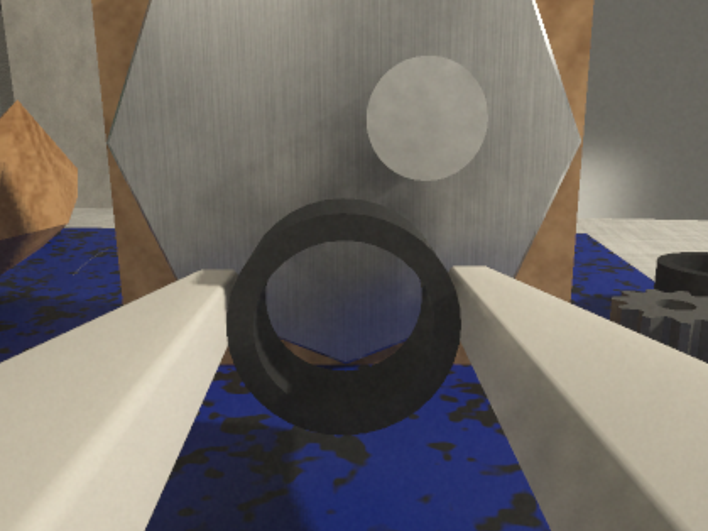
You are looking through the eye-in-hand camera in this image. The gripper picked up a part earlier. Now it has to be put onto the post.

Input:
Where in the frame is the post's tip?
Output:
(427, 119)

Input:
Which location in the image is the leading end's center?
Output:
(344, 298)

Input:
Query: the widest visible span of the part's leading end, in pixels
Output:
201 px

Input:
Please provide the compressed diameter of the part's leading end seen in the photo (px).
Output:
191 px

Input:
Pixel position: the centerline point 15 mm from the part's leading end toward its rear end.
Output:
(344, 327)

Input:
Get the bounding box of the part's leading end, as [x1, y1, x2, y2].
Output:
[243, 199, 443, 390]

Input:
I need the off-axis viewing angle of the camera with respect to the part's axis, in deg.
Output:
17 deg

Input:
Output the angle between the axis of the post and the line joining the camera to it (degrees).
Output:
5 deg

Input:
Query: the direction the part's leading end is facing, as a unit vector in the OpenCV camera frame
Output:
[-0.04, -0.25, 0.97]

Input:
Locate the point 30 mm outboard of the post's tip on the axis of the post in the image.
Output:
(447, 120)

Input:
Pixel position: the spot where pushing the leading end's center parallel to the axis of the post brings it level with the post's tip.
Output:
(344, 296)

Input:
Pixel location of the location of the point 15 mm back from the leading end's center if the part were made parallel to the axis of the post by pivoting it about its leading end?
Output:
(339, 326)

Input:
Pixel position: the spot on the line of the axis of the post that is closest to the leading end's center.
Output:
(427, 119)

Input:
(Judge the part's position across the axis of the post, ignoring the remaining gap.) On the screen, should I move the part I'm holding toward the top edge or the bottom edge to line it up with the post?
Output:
top

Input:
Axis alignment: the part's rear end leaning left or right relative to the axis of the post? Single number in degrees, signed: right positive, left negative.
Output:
+3
